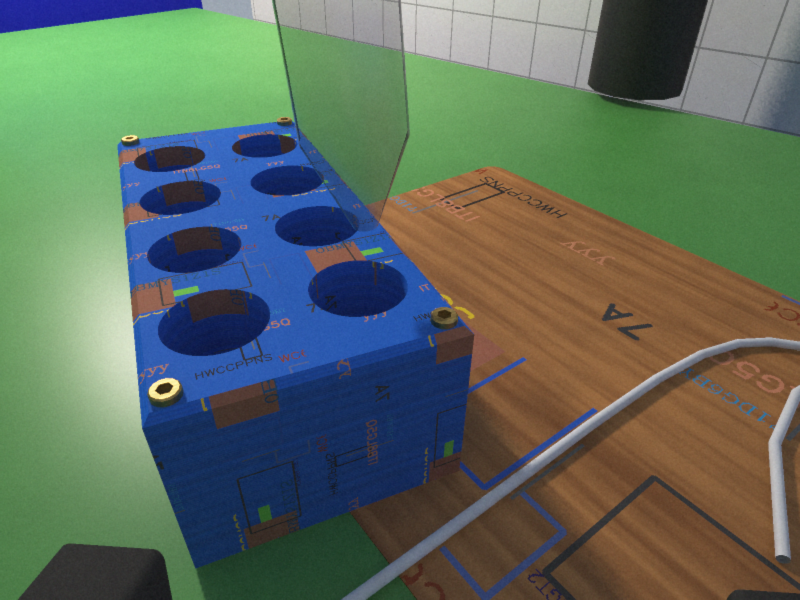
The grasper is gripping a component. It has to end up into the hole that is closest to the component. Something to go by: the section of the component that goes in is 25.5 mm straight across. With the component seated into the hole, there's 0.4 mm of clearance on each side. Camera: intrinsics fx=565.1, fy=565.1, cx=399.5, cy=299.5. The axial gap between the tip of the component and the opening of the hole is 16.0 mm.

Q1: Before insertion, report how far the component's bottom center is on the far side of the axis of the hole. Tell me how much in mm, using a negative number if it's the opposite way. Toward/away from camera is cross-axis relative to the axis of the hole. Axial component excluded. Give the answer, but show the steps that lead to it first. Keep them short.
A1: Bottom at (365, 225), hole at (358, 286)
Gap along the axis ≈ 16.0 mm
Pushed straight in, it lands at (367, 278)
Its miss has a component of 8.3 px to the far side
Scale that way ≈ 2.1 px/mm
Offset = 8.3 / 2.1 = 4.0 mm
Final answer: 4.0

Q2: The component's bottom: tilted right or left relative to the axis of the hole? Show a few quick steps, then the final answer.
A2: Bottom at (365, 225)
30 mm back along its center line: (350, 105)
If it were straight, that would be at (362, 105)
The difference has a component of 11.6 px left
At about 4.52 px/mm, that's 11.6 / 4.52 = 2.6 mm
Its top leans asin(2.6 / 30) = 5° that way, so its bottom points right
Final answer: Right

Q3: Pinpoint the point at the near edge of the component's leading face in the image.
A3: (365, 231)

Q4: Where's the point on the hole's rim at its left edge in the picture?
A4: (308, 288)

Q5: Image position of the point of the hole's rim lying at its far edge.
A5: (357, 260)

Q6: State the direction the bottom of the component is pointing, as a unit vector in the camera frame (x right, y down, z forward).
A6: [0.08, 0.81, 0.59]
